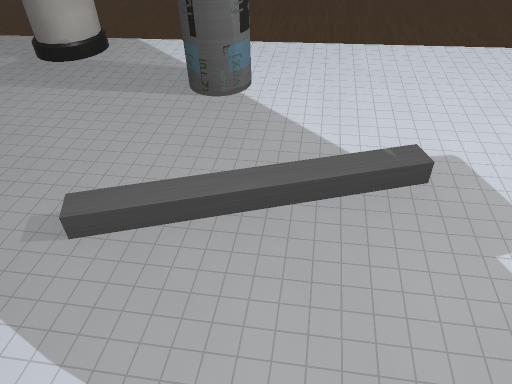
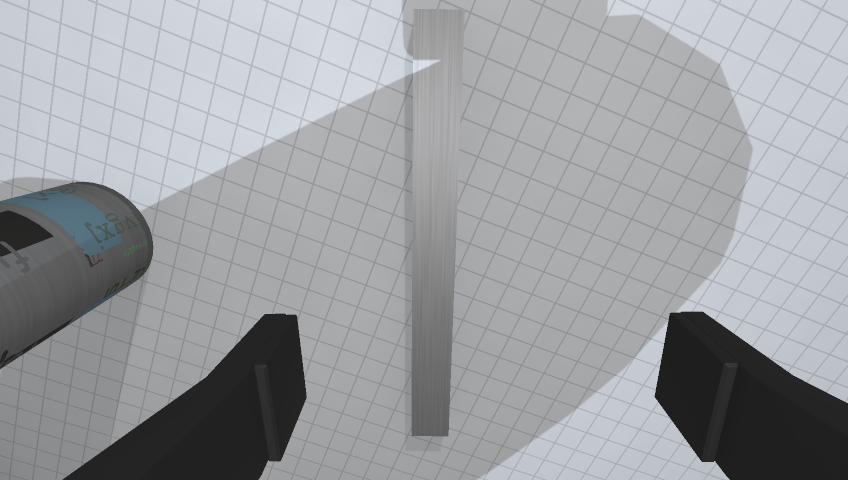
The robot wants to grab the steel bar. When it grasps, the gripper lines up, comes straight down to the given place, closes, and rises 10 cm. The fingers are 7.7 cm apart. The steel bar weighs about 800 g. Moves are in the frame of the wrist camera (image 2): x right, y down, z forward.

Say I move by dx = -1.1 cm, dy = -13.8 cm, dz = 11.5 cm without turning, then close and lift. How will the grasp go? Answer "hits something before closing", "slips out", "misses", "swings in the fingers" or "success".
swings in the fingers
